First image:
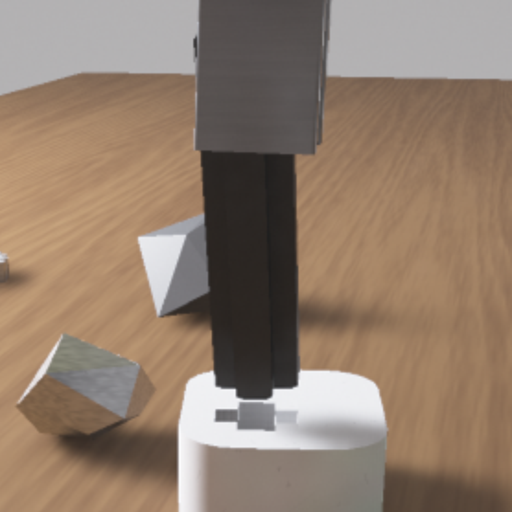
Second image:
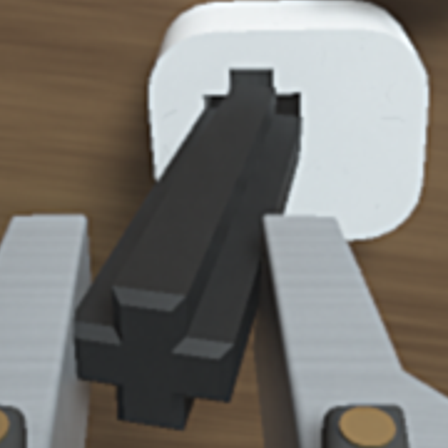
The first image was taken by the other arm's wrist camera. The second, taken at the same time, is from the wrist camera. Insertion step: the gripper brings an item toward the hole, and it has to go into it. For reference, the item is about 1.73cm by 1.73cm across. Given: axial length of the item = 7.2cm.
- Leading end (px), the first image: (257, 383)

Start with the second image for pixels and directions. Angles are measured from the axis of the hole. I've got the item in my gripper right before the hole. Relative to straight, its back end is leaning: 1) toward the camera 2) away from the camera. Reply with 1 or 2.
1

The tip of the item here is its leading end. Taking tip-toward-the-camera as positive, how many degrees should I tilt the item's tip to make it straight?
3 degrees

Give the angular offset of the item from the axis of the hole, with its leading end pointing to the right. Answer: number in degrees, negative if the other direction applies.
9

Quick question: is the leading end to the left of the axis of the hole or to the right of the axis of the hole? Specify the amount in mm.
0 mm
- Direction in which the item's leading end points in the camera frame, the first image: [0.07, 0.84, 0.54]
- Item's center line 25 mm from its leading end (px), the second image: (228, 186)
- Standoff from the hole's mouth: 7 mm
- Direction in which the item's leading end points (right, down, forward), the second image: [0.23, -0.51, 0.83]
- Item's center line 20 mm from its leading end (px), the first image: (254, 294)
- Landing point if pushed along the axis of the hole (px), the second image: (253, 114)
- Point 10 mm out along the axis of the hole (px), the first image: (257, 371)
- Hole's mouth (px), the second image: (252, 113)
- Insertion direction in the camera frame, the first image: [0.01, 0.91, 0.41]
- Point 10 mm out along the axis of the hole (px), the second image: (253, 135)
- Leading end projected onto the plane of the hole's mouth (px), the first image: (257, 415)
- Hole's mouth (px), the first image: (256, 415)

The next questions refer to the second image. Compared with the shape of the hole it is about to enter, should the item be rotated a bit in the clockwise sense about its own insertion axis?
No

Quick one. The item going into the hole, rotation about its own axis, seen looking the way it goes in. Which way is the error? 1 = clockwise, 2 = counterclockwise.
1
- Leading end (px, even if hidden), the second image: (253, 130)
